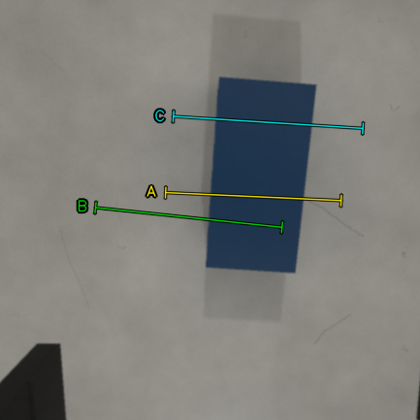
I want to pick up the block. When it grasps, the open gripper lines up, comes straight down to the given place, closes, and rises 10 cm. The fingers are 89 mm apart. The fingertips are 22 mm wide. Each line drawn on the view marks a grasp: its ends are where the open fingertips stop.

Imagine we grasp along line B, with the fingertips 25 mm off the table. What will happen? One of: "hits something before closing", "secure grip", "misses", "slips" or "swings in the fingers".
hits something before closing
